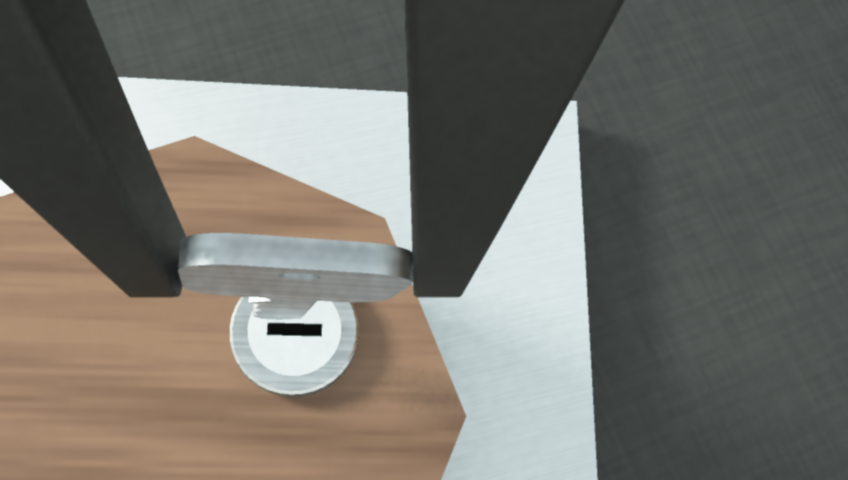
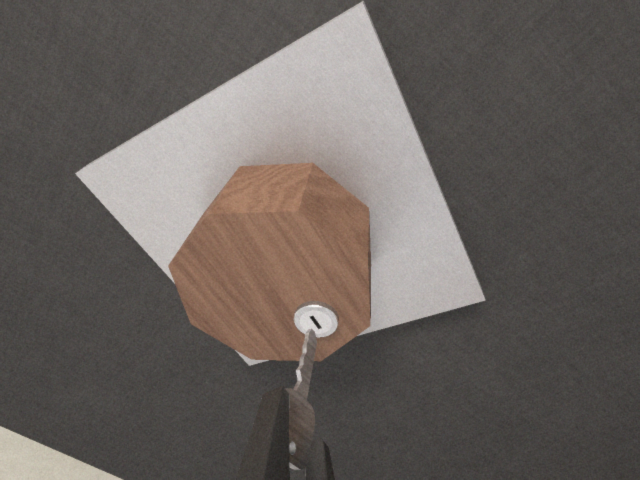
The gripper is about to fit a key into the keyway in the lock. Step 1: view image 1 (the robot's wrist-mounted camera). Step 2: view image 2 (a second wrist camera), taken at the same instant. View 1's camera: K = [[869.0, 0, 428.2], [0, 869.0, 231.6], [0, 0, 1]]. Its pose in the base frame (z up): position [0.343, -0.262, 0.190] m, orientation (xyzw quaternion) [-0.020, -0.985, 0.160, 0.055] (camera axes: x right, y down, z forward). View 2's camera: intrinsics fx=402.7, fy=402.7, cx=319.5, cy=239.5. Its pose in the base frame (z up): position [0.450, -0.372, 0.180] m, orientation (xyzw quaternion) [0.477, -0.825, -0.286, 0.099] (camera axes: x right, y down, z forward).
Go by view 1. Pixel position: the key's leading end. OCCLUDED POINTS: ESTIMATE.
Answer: [271, 313]
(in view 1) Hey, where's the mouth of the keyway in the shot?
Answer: [294, 329]
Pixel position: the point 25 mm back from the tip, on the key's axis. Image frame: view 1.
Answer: [283, 290]
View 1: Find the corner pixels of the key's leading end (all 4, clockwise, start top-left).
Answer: [263, 306], [280, 307], [279, 319], [262, 319]
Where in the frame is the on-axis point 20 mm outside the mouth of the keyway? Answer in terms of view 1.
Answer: [288, 297]
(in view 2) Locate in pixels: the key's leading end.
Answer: [311, 330]
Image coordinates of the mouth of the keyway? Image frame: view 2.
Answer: [315, 322]
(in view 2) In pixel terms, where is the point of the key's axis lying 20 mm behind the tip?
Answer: [302, 375]
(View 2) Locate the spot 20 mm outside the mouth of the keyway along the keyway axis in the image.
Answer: [309, 359]
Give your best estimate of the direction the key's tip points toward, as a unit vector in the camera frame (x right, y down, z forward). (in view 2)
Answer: [0.15, -0.70, 0.70]
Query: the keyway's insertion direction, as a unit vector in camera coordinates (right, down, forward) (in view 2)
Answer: [0.11, -0.57, 0.82]
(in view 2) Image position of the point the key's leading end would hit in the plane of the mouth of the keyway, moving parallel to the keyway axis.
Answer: [313, 317]
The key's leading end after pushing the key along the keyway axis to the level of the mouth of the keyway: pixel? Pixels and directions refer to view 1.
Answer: [274, 324]
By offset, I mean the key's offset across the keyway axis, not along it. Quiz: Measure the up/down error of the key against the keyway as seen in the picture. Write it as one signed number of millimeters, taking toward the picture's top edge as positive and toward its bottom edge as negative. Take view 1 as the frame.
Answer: +0.7 mm
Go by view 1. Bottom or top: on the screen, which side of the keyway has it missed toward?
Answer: top
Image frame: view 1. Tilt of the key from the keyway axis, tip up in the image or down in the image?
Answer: Up
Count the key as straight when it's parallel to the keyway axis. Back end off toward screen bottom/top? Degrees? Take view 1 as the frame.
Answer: Toward screen bottom, 7°
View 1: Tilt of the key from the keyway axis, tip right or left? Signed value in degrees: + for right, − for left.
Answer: -8
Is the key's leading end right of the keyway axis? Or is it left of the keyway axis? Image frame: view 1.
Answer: Left
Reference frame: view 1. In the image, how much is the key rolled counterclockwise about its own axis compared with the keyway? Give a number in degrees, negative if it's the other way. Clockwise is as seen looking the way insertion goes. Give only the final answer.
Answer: 0
